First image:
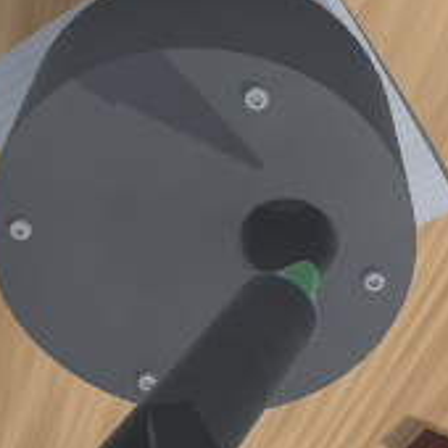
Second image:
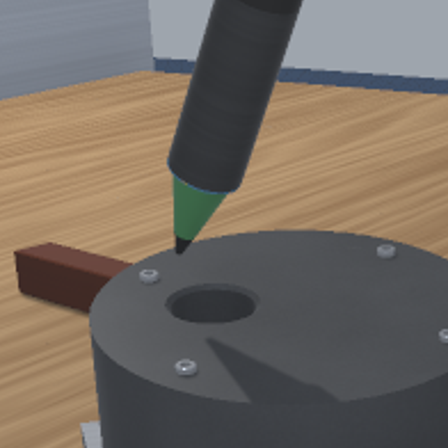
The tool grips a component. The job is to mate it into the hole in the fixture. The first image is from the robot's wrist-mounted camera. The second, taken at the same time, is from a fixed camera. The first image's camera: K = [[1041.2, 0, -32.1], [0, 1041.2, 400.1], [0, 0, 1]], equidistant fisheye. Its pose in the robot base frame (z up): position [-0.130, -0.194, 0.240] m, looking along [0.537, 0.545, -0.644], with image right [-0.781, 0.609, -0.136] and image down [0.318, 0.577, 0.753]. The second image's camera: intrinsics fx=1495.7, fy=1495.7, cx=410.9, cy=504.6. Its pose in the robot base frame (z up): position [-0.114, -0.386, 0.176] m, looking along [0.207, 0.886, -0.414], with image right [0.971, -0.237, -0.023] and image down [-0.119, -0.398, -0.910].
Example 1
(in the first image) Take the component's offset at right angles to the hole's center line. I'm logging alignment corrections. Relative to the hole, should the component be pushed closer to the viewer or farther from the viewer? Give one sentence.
It should be pushed farther from the viewer.
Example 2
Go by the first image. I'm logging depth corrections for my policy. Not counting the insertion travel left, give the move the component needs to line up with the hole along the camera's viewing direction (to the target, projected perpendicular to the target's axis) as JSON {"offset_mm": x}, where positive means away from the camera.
{"offset_mm": 4.4}
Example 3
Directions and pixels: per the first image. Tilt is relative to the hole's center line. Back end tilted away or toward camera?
toward
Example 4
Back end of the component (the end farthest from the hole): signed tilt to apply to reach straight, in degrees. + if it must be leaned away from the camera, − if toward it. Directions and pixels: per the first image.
7°
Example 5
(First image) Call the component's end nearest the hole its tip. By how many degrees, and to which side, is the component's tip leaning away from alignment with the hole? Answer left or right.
21 degrees, right
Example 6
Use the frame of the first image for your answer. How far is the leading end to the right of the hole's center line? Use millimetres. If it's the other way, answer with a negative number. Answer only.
5.6
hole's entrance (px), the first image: (286, 242)
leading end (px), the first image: (315, 259)
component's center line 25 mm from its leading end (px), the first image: (266, 325)
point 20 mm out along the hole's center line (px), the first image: (287, 301)
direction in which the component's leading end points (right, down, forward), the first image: [0.58, -0.53, 0.62]
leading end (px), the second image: (178, 252)
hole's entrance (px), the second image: (213, 303)
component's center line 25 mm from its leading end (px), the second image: (209, 154)
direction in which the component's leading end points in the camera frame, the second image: [-0.35, 0.68, 0.64]
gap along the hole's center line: 13.1 mm
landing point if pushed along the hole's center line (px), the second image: (182, 309)
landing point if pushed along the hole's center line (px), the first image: (313, 222)
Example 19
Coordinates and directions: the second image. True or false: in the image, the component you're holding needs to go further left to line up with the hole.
False
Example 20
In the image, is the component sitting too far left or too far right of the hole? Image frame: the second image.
Left
